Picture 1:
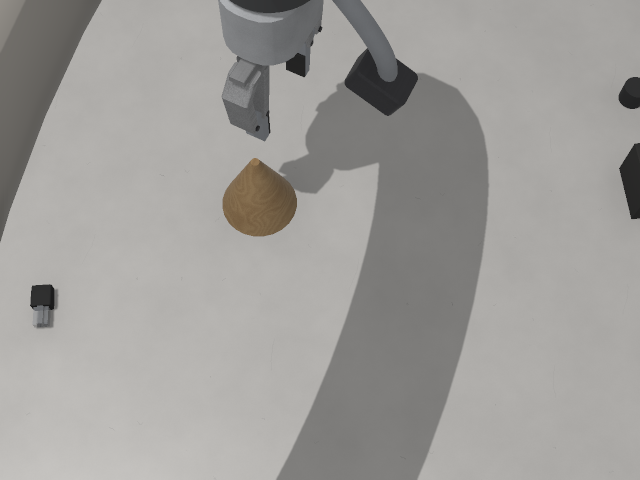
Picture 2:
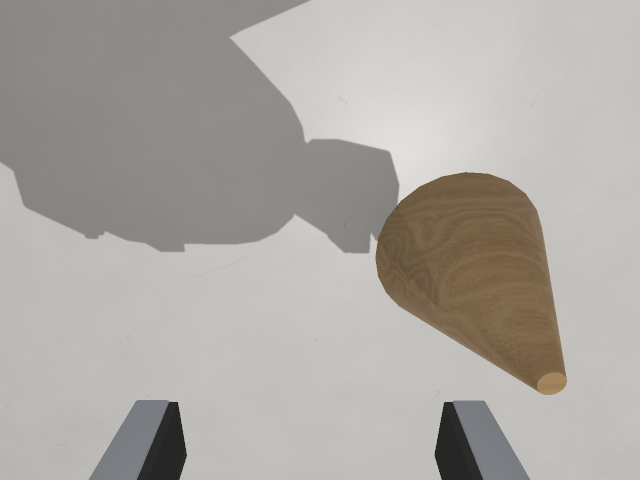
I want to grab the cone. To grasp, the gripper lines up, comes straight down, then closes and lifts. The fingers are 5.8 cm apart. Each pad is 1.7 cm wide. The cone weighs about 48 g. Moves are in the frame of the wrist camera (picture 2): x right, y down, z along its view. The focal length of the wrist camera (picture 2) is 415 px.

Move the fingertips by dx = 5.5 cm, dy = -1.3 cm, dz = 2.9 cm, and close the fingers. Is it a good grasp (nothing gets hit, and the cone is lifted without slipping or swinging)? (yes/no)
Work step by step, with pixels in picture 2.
Open fingertips: [399, 339] and [593, 340]
Their height above the table: 4.2 cm
Way in: clear.
The fingers overlap it by 2.7 cm from their tips.
Width at the pads: 2.7 cm
Once gripped, the pads press on it about 20° from head-on.
Weight: about 48 g
Center of mass: [475, 278], 0.6 cm horizontally from the middle of where it's gripped
The pads can hold that.
Answer: yes

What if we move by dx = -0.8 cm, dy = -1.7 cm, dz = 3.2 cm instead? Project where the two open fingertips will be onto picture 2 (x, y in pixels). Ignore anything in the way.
[193, 325] and [382, 326]

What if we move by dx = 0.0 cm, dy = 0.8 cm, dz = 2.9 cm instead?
[216, 409] and [411, 409]

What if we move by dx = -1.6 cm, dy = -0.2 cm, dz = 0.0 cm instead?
[113, 419] and [369, 419]

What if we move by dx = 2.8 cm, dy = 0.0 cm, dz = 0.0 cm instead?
[308, 428] and [562, 428]
